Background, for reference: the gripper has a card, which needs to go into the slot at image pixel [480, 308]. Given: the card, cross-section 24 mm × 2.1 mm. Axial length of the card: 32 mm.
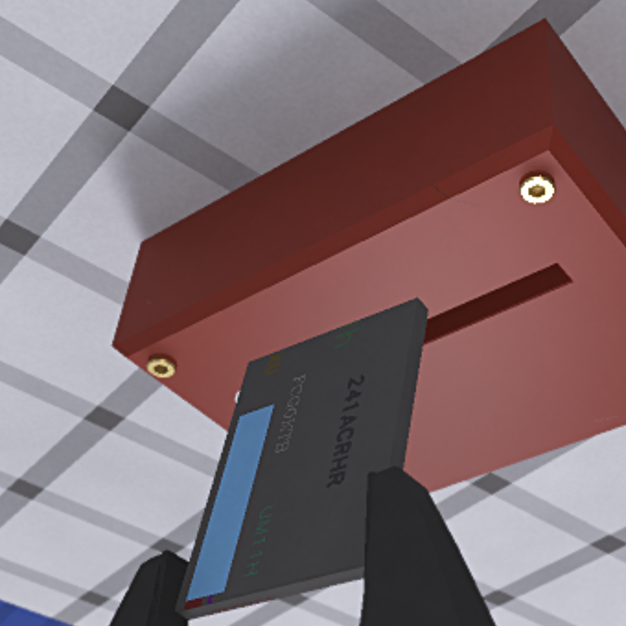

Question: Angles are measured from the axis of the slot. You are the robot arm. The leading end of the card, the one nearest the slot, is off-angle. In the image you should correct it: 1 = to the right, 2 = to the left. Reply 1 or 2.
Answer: 2

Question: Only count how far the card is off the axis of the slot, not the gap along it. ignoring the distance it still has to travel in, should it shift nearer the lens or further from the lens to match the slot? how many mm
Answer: further from the lens, 17 mm

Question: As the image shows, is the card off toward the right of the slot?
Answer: No
